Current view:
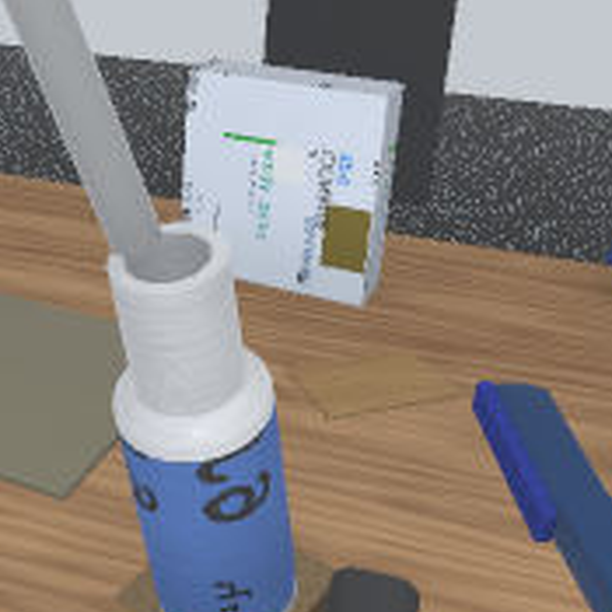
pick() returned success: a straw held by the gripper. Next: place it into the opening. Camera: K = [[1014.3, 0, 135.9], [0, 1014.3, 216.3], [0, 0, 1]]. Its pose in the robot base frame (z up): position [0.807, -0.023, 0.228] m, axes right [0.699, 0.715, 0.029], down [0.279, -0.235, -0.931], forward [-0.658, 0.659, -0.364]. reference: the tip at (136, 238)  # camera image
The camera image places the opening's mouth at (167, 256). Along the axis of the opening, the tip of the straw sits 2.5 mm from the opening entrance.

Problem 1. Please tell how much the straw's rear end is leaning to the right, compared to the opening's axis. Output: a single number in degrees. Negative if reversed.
-9
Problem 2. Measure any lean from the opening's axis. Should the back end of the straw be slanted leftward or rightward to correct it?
It should be slanted rightward.
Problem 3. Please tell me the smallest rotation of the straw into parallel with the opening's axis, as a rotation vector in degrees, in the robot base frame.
[-10, 3, 1]
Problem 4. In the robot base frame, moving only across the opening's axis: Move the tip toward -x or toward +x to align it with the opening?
+x
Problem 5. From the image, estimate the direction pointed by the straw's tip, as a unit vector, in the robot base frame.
[0.05, 0.42, -0.90]
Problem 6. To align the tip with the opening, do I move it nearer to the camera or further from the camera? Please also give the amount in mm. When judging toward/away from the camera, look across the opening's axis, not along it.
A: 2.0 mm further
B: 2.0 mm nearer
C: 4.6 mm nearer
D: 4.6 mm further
C
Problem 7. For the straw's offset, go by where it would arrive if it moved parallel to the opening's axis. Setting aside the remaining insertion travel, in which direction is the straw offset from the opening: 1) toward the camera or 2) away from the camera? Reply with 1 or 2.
2
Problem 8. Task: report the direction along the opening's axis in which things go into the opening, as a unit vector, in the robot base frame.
[0.00, 0.27, -0.96]
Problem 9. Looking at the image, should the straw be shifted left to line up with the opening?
No
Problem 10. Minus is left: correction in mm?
5.3 mm
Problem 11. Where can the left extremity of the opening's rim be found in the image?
(124, 265)
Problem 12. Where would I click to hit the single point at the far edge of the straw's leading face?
(133, 223)
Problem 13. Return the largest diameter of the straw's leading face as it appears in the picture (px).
54 px
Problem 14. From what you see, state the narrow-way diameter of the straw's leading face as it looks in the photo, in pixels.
32 px
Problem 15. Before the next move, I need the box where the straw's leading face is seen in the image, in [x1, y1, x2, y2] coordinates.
[111, 221, 162, 257]
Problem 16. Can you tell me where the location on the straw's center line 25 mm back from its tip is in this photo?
(94, 137)
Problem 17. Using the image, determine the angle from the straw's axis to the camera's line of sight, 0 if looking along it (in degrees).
54 degrees
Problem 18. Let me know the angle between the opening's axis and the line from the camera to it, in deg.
56 degrees
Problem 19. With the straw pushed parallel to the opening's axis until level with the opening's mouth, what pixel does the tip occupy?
(138, 249)
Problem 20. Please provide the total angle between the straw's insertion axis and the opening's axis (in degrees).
10 degrees
